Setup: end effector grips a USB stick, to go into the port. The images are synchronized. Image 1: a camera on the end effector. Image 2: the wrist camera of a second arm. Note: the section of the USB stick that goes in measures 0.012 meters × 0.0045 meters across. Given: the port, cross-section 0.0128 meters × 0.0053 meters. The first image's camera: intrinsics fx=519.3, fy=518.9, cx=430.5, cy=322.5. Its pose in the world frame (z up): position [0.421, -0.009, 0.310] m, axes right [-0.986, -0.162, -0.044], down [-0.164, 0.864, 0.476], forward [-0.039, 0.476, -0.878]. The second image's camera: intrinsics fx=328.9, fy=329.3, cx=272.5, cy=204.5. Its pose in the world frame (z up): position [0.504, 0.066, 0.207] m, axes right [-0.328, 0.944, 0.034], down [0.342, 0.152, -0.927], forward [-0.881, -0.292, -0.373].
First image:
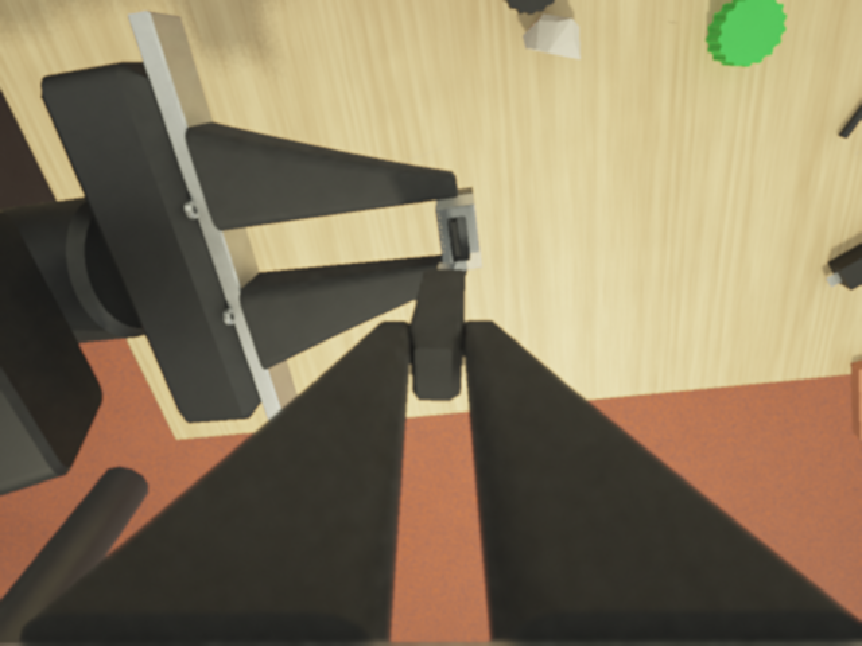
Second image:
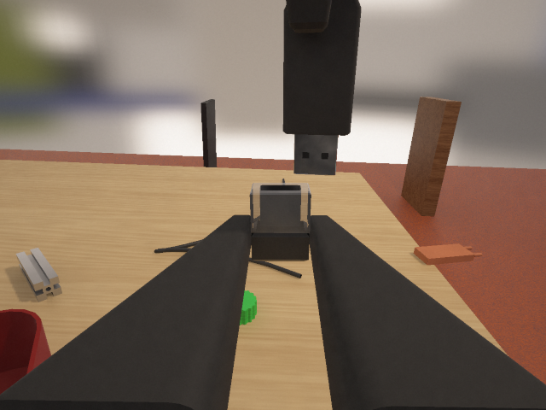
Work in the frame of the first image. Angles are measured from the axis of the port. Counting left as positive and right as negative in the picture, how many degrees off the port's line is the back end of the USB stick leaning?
2°

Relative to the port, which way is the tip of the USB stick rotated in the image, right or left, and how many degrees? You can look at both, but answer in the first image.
Right, 2 degrees

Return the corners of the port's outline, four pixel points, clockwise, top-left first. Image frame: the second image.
(260, 185), (300, 185), (301, 190), (259, 190)

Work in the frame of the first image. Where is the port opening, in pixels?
(459, 239)

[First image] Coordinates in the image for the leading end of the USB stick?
(447, 283)

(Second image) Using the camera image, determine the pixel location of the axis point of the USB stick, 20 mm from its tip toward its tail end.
(318, 101)

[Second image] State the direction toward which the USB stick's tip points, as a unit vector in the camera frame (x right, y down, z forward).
[0.01, 0.91, 0.40]

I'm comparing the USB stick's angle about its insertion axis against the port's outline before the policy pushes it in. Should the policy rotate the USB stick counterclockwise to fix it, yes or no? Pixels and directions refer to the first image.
Yes.

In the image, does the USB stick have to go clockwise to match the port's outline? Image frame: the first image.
No.

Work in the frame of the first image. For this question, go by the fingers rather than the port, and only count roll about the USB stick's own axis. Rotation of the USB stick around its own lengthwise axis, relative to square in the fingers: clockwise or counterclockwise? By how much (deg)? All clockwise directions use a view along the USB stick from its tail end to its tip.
0°

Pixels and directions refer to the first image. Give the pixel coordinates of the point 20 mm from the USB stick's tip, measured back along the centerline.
(442, 315)

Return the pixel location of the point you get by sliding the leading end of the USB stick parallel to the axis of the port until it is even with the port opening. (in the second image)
(313, 192)

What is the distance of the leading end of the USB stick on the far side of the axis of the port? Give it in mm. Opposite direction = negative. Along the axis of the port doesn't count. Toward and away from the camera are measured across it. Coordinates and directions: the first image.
10.5

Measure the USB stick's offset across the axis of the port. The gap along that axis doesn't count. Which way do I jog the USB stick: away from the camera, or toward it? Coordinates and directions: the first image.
toward

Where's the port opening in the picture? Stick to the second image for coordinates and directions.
(280, 187)

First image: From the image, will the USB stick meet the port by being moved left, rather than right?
No

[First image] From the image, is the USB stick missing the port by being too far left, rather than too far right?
Yes

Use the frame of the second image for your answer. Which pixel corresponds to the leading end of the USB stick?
(314, 172)

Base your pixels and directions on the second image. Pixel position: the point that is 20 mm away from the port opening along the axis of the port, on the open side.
(280, 122)

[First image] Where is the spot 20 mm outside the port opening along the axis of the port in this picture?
(459, 264)

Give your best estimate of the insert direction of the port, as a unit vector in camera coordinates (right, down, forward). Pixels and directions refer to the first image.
[0.04, -0.44, 0.90]

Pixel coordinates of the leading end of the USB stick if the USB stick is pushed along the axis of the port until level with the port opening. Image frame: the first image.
(447, 275)
